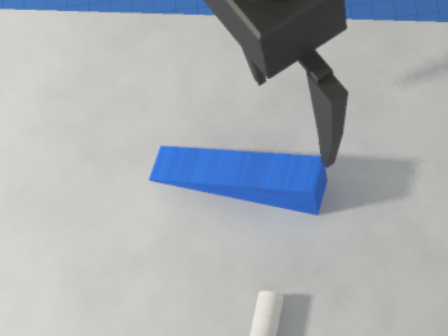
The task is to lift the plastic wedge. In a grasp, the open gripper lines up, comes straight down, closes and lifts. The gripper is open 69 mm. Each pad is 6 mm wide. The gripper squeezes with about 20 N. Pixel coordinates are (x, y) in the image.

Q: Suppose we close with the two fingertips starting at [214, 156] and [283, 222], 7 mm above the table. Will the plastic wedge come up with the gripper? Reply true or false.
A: false
